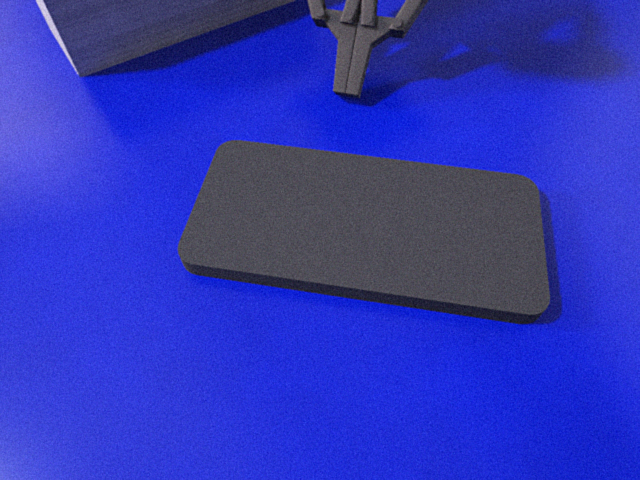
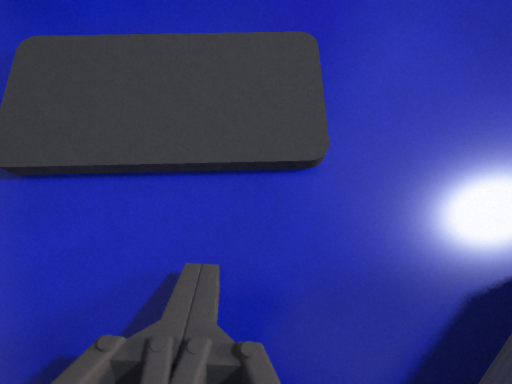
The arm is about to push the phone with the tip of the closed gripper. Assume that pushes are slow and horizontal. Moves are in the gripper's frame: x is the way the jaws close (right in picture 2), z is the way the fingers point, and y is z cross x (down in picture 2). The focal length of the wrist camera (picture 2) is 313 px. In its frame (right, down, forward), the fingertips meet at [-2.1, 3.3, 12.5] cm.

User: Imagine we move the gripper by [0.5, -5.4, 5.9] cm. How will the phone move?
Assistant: It slides, and turns counterclockwise by about 20° (seen from above).

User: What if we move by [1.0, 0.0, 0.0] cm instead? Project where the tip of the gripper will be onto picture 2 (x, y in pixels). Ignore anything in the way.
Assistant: [228, 276]

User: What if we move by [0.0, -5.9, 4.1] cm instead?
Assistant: [212, 100]

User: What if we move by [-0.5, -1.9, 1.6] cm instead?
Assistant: [195, 213]
